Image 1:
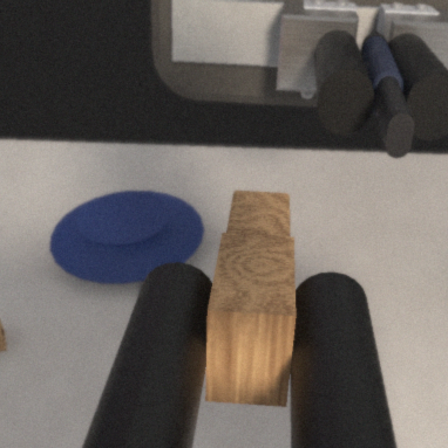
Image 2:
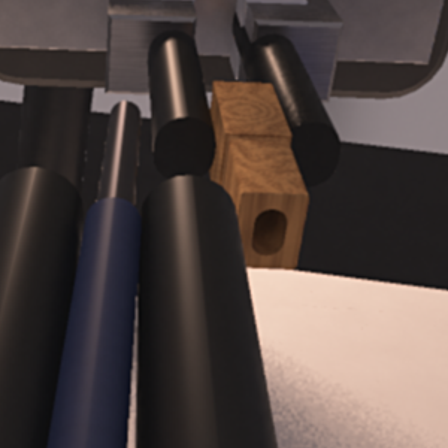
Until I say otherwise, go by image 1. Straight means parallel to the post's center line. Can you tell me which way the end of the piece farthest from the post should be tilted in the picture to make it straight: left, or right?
Left
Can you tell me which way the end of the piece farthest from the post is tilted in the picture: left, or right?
Right
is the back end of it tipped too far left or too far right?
right
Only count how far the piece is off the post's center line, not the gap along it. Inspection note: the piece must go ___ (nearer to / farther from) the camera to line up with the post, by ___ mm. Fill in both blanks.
Nearer to, 17 mm
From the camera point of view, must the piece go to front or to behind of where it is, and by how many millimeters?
To front, 17 mm
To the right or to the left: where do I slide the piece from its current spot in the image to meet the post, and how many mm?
To the right, 29 mm
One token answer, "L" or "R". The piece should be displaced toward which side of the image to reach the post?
R
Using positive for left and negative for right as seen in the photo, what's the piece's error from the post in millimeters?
+29 mm
